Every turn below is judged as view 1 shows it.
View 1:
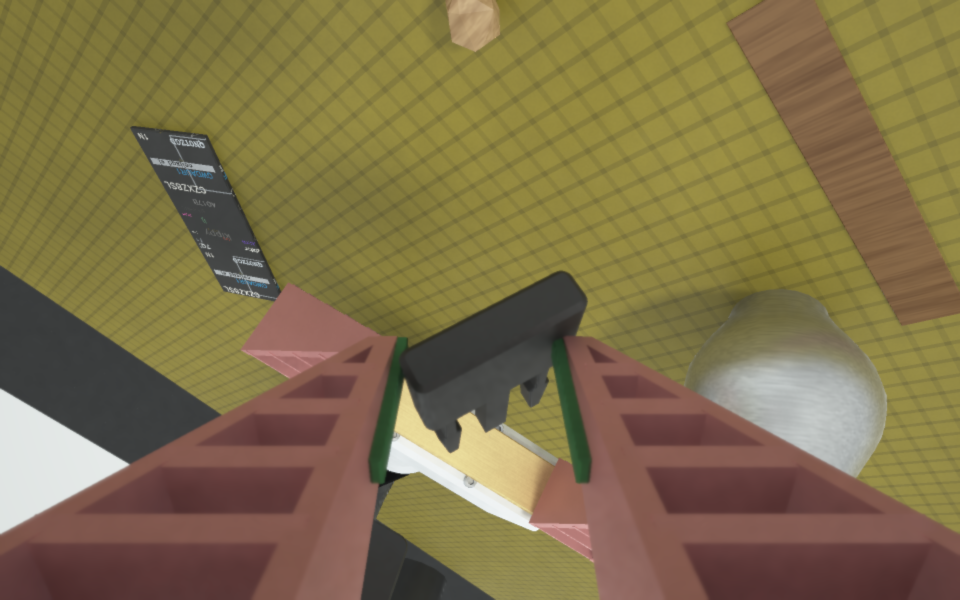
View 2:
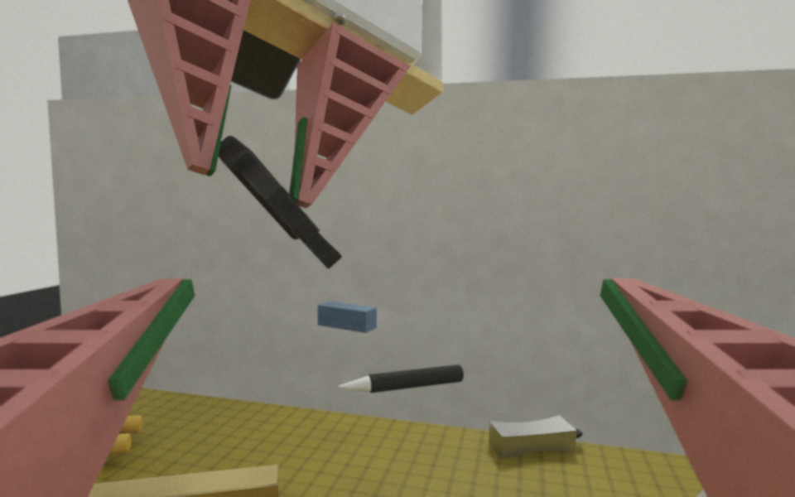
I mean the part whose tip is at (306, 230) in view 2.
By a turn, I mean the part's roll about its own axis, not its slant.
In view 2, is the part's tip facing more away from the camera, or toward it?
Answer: toward
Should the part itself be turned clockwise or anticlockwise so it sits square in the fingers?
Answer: clockwise
